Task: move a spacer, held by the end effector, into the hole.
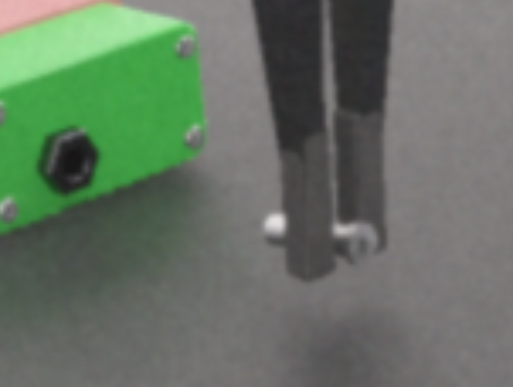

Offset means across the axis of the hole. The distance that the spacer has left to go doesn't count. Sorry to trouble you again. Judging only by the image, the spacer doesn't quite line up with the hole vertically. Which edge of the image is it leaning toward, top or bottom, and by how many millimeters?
Bottom, 2 mm
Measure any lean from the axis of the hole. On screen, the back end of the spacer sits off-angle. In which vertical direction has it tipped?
Up
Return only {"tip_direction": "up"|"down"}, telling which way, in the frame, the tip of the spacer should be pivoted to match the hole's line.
{"tip_direction": "up"}
